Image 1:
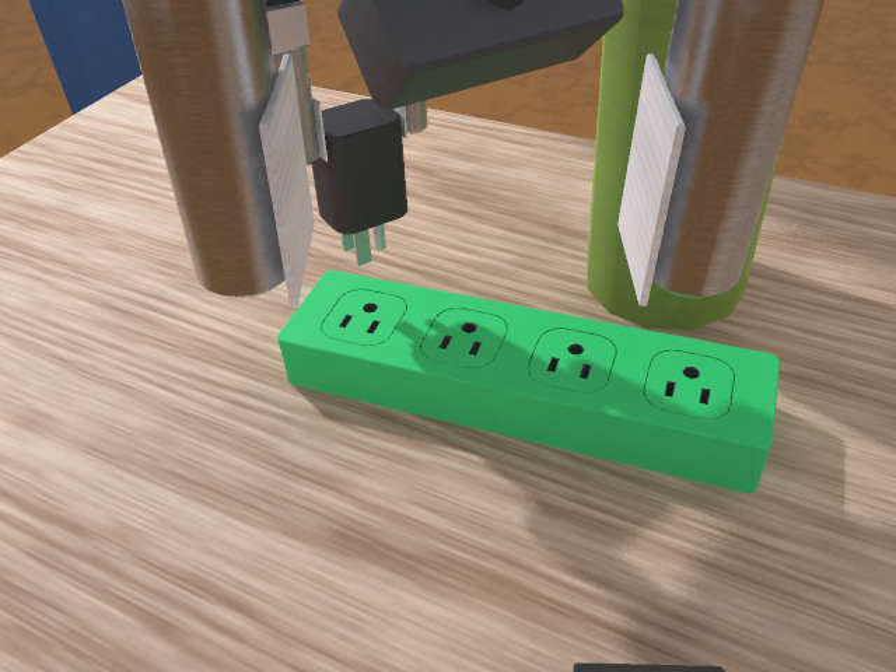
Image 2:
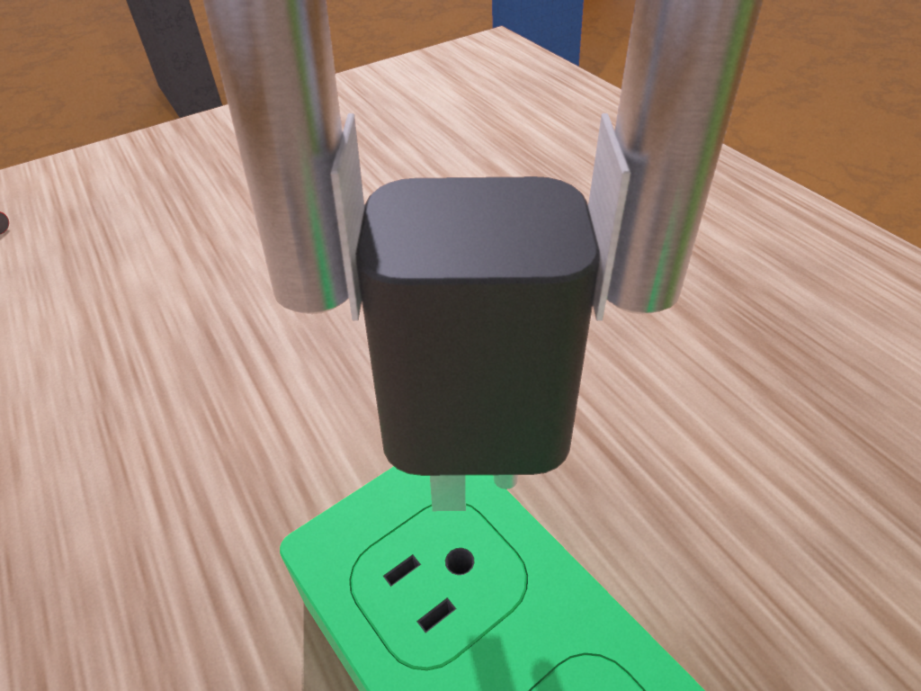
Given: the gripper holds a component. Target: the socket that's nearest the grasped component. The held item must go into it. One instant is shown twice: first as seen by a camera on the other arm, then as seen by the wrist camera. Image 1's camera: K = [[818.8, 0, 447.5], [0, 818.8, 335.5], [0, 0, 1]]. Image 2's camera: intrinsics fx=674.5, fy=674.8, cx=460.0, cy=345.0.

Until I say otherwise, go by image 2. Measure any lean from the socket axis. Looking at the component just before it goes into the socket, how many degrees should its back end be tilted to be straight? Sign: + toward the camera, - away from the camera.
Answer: +2°
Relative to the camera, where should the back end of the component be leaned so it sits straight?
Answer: Toward the camera
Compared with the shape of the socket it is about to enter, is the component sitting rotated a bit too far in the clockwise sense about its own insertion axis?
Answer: Yes
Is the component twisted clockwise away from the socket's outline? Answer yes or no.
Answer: Yes
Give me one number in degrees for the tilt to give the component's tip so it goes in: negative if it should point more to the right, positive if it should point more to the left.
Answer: -3°
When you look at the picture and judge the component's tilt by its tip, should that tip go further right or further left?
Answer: The tip should go further right.
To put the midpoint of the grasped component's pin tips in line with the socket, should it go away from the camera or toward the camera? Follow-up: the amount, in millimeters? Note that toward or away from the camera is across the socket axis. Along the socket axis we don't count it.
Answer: Toward, 7 mm
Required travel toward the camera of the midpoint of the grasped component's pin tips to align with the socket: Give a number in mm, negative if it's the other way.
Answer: 7
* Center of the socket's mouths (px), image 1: (364, 316)
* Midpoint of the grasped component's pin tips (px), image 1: (368, 252)
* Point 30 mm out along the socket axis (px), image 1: (355, 259)
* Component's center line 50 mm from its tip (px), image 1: (355, 140)
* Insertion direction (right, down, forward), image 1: [0.05, 0.74, 0.67]
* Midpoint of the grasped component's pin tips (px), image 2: (475, 480)
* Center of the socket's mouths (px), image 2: (438, 577)
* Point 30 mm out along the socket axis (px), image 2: (425, 502)
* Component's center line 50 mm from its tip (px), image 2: (476, 276)
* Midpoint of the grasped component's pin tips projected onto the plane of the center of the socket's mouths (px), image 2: (479, 544)
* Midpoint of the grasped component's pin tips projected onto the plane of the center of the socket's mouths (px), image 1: (375, 299)
